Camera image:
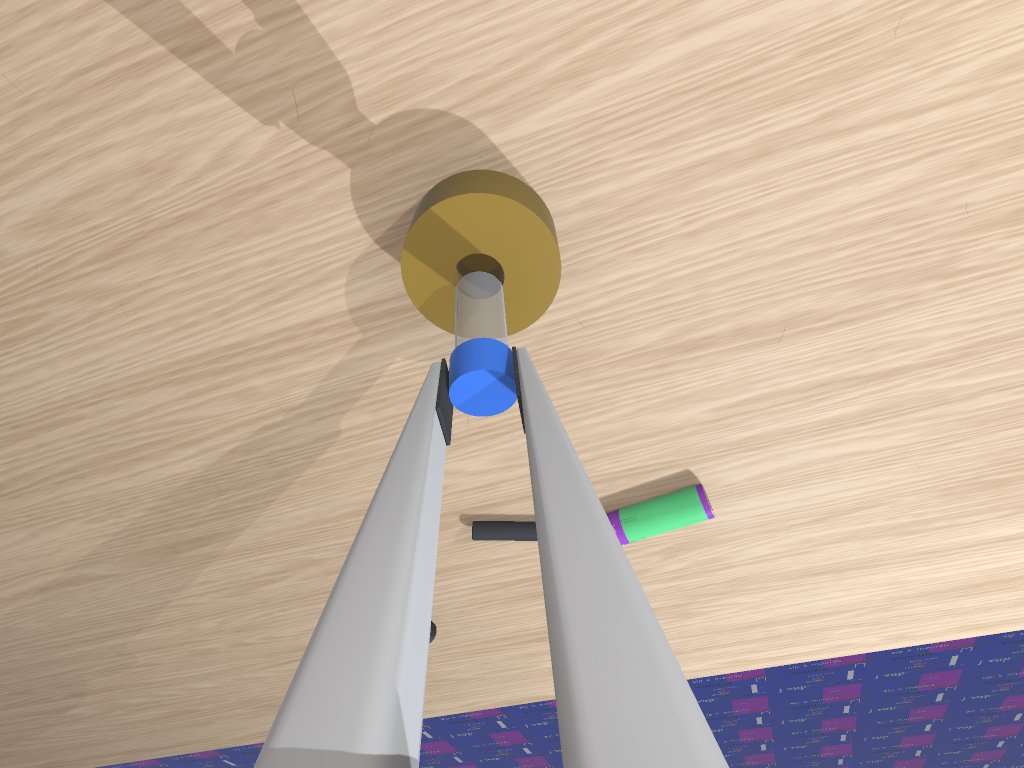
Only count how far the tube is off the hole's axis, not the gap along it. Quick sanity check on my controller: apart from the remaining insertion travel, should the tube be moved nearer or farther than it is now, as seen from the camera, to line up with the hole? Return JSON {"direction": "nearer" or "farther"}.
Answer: {"direction": "nearer"}

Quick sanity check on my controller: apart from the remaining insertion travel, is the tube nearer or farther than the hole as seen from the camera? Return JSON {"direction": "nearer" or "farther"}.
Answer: {"direction": "farther"}

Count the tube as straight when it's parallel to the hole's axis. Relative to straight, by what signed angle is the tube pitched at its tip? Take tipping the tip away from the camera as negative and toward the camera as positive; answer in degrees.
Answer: +7°

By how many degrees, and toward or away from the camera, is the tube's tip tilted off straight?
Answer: 7 degrees, toward the camera.

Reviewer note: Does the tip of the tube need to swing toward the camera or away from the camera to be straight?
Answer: The tip needs to swing 7° away from the camera.

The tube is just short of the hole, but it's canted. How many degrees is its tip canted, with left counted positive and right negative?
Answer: +4°
